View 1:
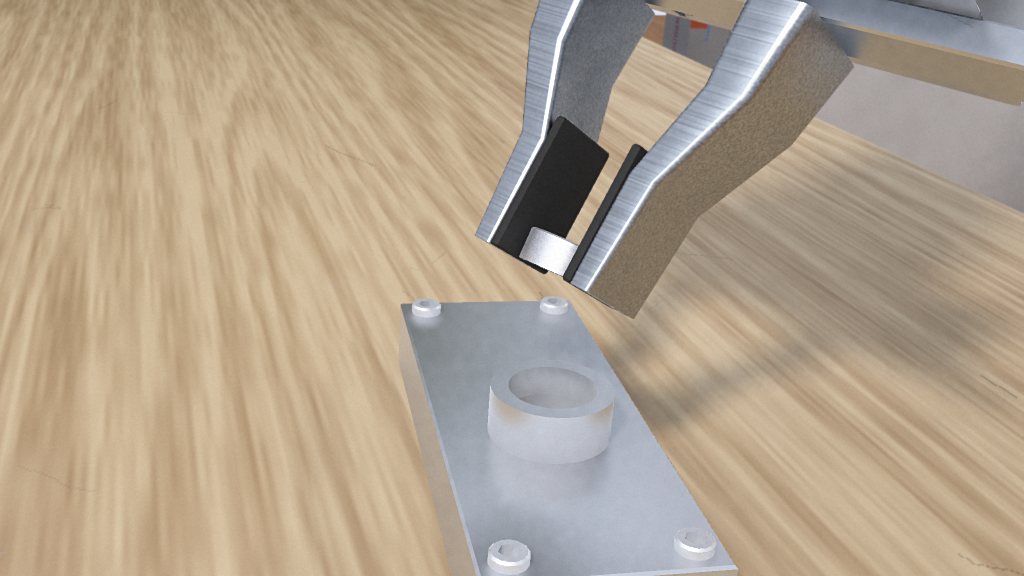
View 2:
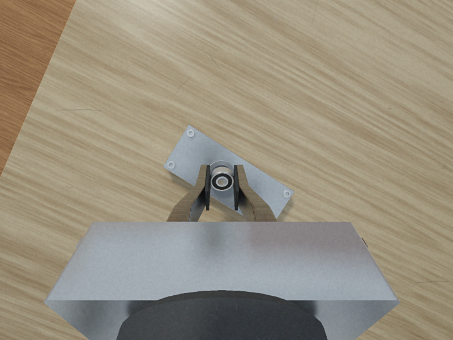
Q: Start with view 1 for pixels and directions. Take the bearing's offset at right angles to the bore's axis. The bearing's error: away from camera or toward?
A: Toward the camera.

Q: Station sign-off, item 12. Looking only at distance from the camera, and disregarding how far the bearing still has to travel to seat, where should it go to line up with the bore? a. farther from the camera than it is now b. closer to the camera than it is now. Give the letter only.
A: a

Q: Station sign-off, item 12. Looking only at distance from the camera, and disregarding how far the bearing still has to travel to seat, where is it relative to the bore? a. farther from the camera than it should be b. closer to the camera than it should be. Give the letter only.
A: b

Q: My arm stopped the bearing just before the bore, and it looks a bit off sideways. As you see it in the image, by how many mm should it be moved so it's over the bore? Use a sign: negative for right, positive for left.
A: -1 mm

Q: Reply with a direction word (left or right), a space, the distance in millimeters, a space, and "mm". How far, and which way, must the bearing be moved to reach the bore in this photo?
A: right 1 mm

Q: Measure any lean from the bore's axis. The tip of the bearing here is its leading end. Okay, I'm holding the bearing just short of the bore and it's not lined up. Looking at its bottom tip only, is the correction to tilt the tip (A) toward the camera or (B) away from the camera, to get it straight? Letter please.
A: B

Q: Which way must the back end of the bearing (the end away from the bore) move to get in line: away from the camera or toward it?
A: Toward it

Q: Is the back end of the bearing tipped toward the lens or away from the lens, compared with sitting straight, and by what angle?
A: Away from the lens, 22°

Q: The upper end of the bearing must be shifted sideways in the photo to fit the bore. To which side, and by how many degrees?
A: Left, 19°

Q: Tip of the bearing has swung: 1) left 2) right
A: 1
